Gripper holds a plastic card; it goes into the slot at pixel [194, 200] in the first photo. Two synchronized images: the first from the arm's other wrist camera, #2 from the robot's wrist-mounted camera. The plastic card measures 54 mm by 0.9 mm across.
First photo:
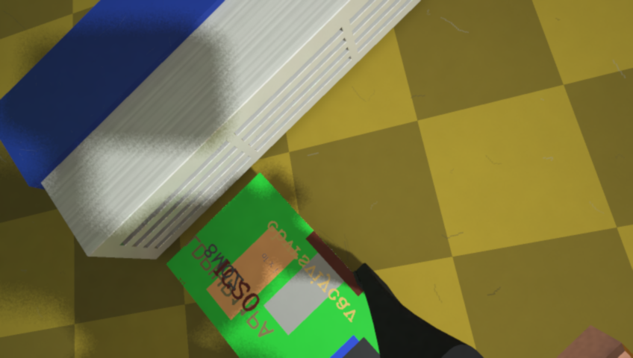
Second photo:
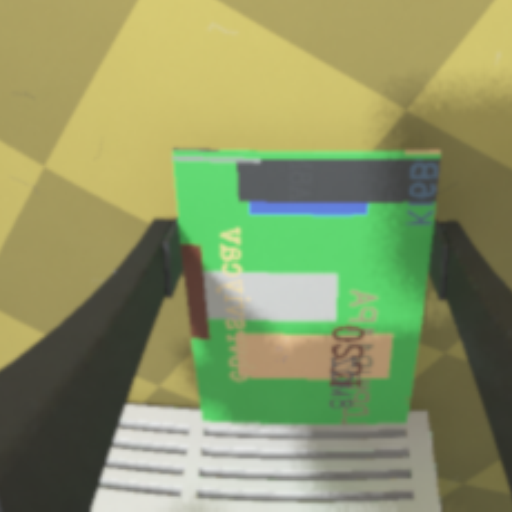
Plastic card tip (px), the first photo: [213, 218]
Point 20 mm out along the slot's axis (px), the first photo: [222, 235]
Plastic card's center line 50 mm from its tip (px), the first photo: [293, 312]
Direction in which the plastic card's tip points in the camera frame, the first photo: [-0.68, -0.70, 0.23]
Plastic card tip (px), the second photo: [304, 424]
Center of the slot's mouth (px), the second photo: [305, 454]
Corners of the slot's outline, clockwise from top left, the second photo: [201, 446], [408, 448], [409, 456], [200, 455]
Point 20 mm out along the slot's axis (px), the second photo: [305, 416]
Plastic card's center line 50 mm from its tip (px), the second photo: [305, 288]
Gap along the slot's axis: 10 mm
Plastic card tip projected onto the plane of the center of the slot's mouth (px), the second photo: [304, 442]
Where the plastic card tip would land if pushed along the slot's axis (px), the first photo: [199, 201]

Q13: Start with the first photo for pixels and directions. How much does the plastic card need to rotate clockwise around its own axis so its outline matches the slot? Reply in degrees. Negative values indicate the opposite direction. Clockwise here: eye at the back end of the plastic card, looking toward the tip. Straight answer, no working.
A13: 0

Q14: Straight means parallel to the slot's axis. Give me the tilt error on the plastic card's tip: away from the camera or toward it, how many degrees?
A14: Toward the camera, 5°

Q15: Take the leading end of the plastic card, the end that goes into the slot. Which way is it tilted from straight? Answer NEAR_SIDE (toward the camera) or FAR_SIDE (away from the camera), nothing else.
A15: NEAR_SIDE

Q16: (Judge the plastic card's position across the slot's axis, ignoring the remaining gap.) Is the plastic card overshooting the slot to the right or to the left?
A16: right

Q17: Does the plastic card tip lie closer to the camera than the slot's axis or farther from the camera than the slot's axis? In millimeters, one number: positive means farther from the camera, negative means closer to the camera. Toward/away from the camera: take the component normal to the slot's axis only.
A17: +4

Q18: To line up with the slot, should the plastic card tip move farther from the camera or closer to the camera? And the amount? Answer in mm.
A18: Closer, 4 mm

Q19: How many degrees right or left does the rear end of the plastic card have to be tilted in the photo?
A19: 2° left.

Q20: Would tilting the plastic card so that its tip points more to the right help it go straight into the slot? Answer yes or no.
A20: yes
